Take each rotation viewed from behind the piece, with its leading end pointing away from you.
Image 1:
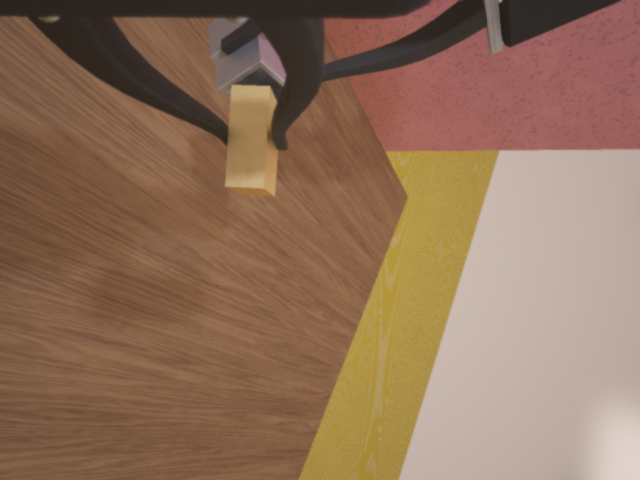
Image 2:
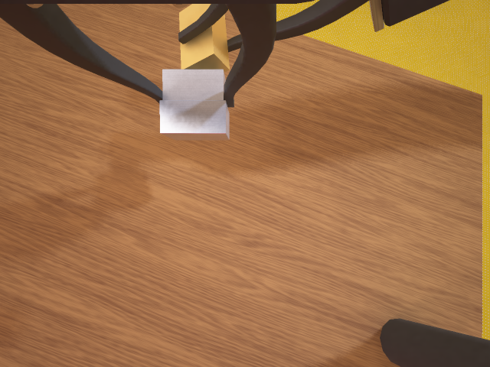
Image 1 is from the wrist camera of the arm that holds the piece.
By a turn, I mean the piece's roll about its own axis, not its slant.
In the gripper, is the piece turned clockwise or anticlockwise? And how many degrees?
4 degrees anticlockwise

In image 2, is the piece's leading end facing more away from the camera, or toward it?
Toward
